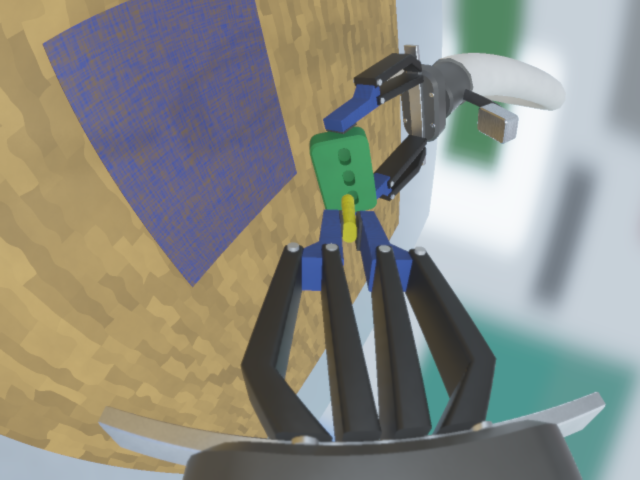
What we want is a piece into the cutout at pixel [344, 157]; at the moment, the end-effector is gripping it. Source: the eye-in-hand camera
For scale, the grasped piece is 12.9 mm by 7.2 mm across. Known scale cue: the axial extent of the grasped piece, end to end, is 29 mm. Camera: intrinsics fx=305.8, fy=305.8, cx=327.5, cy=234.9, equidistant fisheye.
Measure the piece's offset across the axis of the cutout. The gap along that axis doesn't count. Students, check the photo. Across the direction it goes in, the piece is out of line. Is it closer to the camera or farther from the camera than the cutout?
Farther
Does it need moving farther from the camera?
No.
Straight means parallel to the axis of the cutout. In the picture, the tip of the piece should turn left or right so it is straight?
left
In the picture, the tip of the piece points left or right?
right
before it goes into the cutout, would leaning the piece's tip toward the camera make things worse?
no
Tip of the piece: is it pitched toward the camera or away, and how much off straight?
Away, 9°
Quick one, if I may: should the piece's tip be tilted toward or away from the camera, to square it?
Toward
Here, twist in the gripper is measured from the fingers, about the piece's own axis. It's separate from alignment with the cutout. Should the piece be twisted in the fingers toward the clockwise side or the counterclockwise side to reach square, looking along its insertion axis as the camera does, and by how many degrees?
the clockwise side, 5 degrees
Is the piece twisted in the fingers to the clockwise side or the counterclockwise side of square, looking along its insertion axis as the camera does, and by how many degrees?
the counterclockwise side, 5 degrees
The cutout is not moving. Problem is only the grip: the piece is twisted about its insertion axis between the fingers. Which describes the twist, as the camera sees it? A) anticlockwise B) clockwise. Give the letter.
A
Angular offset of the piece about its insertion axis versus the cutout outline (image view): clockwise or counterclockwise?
clockwise
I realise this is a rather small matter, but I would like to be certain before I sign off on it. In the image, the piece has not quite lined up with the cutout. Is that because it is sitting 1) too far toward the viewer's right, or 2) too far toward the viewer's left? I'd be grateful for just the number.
2
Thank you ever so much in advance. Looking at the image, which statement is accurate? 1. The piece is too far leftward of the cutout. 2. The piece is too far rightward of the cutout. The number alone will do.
1
